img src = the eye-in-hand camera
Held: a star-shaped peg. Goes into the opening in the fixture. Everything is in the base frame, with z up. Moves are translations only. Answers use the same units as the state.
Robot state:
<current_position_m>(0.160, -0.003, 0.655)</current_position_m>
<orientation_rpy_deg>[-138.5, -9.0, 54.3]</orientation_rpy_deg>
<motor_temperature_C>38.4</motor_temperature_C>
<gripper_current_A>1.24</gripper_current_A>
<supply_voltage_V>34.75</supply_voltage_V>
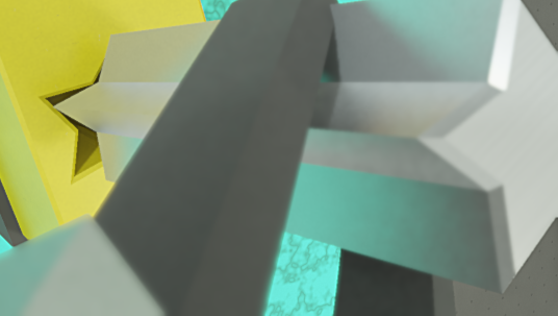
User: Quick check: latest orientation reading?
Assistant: [-138.5, -9.0, 54.3]
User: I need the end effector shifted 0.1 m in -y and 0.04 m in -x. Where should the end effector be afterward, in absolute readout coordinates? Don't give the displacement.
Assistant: (0.120, -0.103, 0.655)
